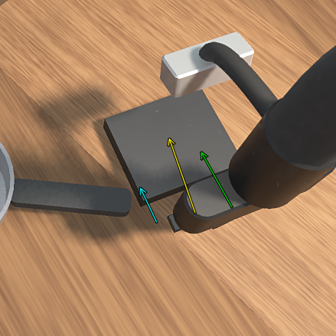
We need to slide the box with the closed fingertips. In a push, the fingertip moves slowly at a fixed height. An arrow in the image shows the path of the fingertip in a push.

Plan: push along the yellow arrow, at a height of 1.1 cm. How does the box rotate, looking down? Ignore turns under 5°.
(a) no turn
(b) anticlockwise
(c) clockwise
a
